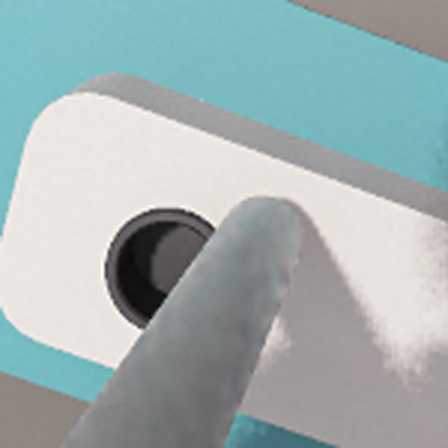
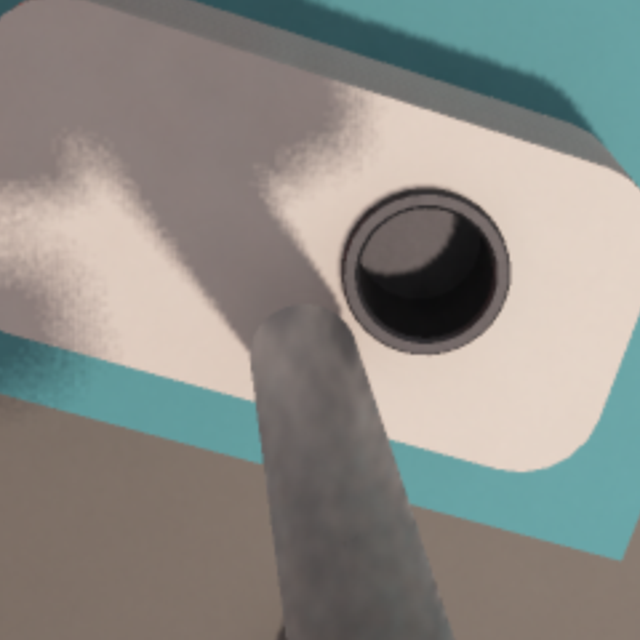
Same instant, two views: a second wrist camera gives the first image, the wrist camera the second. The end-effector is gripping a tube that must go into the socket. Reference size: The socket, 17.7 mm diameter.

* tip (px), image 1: (261, 238)
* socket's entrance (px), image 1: (168, 275)
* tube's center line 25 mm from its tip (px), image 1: (240, 278)
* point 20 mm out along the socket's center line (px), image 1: (153, 308)
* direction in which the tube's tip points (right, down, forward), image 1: [0.17, -0.45, 0.88]
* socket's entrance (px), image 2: (426, 275)
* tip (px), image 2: (304, 355)
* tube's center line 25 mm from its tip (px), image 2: (319, 425)
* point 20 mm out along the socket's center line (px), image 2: (436, 321)
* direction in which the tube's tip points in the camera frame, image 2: [-0.17, -0.36, 0.92]
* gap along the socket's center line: 6.8 mm
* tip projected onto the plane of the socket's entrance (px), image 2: (304, 339)
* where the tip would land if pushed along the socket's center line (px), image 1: (263, 229)
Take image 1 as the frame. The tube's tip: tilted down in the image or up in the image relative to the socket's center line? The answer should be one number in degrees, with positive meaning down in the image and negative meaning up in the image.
0.1
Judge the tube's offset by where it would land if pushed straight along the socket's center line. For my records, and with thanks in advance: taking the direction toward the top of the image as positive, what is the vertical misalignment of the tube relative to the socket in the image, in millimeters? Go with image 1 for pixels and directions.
+8.2 mm
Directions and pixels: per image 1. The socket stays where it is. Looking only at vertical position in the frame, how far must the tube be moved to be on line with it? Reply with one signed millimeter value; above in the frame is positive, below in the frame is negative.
-8.2 mm
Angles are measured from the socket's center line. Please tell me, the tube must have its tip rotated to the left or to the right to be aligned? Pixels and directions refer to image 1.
To the left.
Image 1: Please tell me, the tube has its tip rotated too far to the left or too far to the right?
Too far to the right.
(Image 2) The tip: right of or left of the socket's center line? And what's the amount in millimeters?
16.7 mm left
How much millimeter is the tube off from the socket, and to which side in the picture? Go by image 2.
16.7 mm to the left
